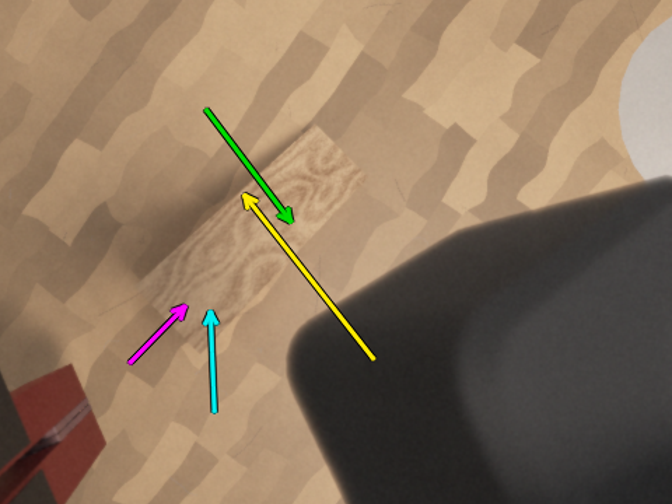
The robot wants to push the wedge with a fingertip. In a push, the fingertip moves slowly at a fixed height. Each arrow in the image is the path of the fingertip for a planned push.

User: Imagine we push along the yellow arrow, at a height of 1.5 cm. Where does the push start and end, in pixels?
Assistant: From (373, 358) to (244, 195)

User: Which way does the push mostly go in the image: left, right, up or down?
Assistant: up

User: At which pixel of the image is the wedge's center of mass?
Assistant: (237, 252)

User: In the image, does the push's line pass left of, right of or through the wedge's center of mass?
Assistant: Right of it

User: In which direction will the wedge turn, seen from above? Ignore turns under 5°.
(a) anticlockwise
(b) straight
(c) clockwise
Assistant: a
